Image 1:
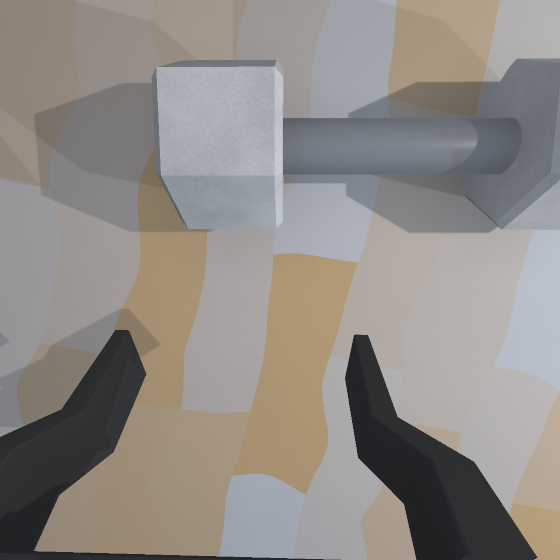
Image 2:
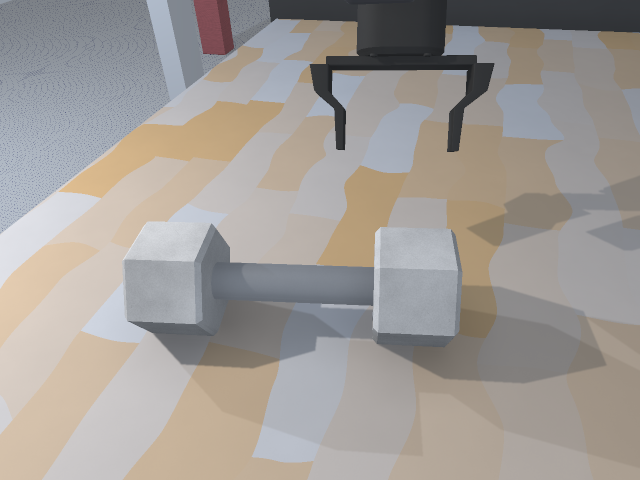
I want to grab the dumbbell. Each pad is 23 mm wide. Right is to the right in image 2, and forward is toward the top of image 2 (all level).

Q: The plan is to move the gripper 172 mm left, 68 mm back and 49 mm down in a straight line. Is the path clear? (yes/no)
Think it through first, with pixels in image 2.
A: Path of the gripper's tip: [396, 150] to [136, 279]
Height above the table: 83 mm to 34 mm
After 114 mm, a finger hits the dumbbell at [186, 225].
Answer: no
